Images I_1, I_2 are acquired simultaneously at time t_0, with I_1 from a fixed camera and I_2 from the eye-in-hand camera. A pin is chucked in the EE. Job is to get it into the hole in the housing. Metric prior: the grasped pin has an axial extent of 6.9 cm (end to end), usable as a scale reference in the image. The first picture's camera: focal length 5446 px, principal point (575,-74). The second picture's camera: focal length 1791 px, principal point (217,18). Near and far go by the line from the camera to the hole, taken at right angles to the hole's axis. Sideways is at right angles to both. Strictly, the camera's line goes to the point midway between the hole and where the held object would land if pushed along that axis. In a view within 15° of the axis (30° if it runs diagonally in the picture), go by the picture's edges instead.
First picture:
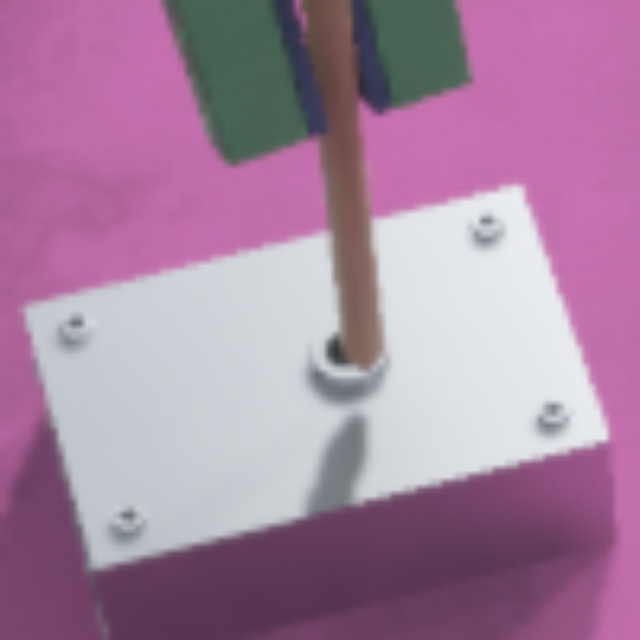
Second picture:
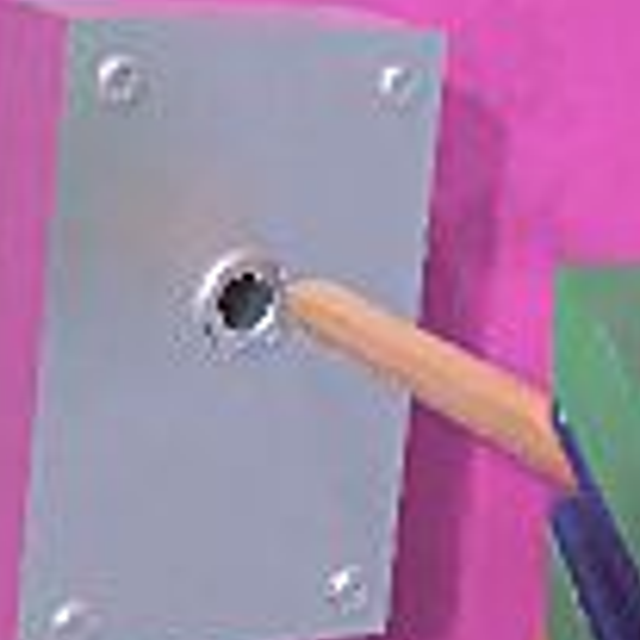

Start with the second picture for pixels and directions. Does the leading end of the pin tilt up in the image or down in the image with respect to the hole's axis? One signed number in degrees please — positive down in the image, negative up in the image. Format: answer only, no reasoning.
0
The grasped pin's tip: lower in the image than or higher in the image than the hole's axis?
higher
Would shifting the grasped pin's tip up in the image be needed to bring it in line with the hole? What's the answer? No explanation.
no
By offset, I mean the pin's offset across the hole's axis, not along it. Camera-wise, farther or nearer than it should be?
Farther
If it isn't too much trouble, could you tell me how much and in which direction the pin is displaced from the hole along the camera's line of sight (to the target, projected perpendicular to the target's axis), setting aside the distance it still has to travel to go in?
3 mm away from the camera
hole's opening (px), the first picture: (349,348)
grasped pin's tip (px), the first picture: (365,362)
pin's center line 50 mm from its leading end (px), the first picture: (334,87)
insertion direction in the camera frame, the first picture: [0.05, 0.67, 0.74]
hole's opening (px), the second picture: (246,303)
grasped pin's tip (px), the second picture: (299,297)
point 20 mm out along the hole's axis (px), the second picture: (353,366)
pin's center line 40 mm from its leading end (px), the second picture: (546,432)
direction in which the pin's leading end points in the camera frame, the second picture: [-0.43, -0.12, 0.89]
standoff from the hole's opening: 2 mm
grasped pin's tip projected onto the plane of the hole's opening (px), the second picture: (288,291)
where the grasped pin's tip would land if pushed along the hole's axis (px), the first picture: (366,374)
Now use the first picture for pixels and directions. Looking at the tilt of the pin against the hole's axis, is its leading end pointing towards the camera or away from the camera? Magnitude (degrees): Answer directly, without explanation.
towards, 1°
